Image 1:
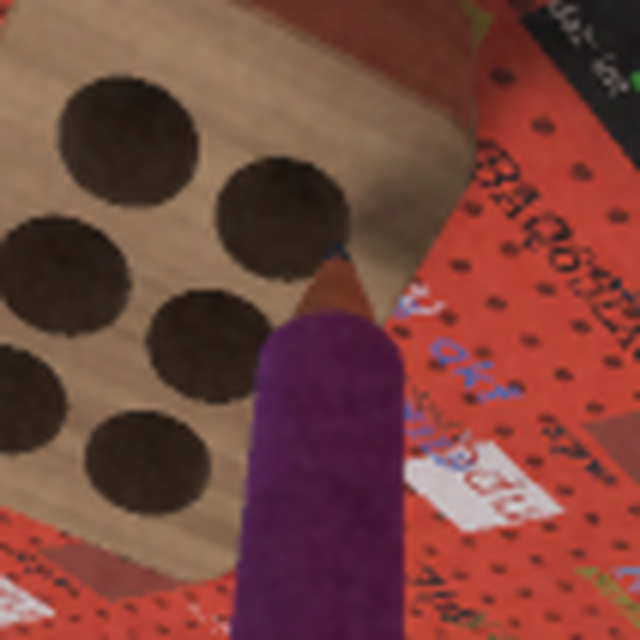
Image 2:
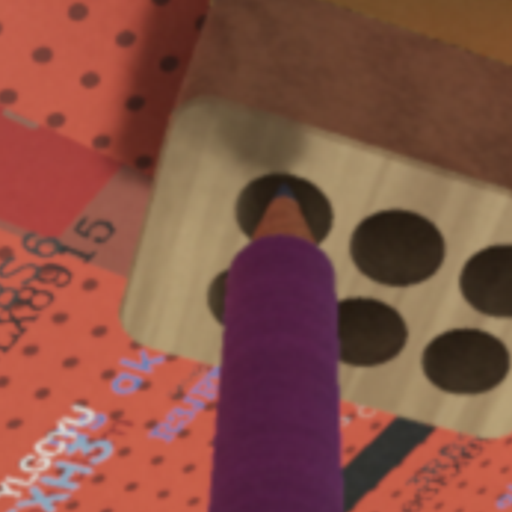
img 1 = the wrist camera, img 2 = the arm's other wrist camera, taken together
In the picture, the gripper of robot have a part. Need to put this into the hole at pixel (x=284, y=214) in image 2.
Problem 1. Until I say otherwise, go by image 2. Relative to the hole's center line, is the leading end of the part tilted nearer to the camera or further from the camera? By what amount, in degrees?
4 degrees further
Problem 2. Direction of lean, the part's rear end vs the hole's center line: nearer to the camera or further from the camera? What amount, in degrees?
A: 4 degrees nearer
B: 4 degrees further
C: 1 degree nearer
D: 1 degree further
A
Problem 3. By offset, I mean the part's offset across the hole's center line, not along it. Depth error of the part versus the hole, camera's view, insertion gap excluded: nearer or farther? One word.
nearer
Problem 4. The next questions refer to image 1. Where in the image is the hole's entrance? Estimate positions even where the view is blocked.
(283, 221)
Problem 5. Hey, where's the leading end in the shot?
(338, 246)
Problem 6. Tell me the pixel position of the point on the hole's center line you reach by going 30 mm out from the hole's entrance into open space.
(260, 337)
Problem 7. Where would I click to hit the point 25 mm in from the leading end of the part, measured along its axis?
(332, 364)
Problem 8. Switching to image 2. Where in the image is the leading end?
(284, 189)
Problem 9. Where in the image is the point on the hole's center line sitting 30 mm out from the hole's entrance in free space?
(261, 325)
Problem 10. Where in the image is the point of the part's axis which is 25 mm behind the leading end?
(282, 274)
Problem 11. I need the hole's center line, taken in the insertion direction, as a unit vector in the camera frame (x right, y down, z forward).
[-0.01, -0.62, 0.78]
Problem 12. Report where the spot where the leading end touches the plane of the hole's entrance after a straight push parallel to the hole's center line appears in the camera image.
(286, 179)
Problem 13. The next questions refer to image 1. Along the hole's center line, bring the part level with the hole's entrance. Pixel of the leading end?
(339, 236)
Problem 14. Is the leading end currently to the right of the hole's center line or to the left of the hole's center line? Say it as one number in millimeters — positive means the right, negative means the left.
7
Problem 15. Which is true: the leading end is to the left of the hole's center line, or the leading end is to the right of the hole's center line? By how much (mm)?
7 mm right
